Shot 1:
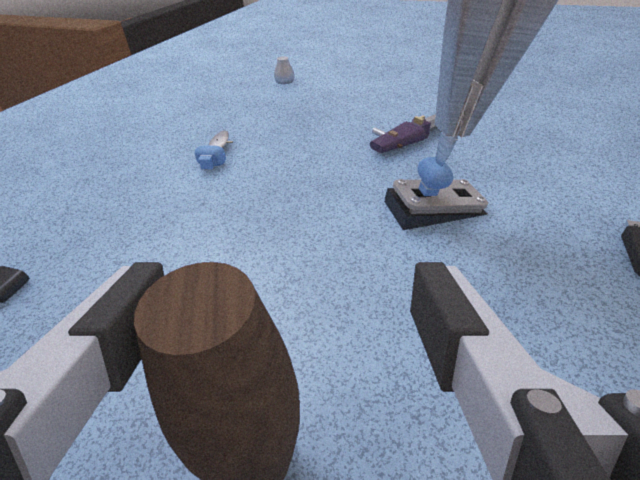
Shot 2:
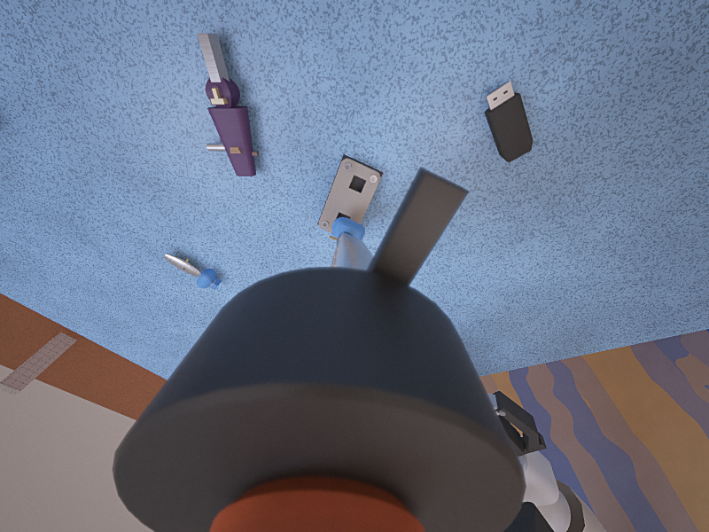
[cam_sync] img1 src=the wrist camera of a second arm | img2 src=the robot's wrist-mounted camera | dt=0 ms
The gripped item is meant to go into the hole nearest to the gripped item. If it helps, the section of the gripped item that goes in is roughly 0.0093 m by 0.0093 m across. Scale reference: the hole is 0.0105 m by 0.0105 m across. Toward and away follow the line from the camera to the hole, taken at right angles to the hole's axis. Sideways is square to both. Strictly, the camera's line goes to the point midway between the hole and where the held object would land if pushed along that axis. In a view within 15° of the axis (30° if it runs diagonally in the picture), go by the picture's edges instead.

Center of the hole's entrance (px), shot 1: (421, 192)
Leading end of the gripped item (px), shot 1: (427, 192)
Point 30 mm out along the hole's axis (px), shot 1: (436, 151)
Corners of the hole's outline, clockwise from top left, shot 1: (410, 188), (424, 188), (431, 197), (417, 197)
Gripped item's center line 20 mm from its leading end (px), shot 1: (438, 164)
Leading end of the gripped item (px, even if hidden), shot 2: (349, 224)
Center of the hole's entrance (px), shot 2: (342, 220)
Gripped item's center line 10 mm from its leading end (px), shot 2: (348, 228)
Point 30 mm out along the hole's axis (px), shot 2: (339, 233)
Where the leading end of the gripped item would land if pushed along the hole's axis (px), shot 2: (349, 222)
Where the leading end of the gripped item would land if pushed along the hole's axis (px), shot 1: (425, 198)
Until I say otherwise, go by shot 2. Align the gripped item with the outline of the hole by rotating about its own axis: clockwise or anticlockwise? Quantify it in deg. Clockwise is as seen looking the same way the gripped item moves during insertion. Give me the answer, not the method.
0°
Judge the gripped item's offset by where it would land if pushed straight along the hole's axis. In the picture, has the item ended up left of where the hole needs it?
No
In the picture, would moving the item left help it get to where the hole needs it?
Yes
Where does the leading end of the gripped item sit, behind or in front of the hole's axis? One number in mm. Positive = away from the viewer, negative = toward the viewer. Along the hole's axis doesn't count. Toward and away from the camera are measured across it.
1.3
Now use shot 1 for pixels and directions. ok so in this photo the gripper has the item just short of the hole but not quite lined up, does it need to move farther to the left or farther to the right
farther to the left
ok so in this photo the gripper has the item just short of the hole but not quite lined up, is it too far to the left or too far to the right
too far to the right
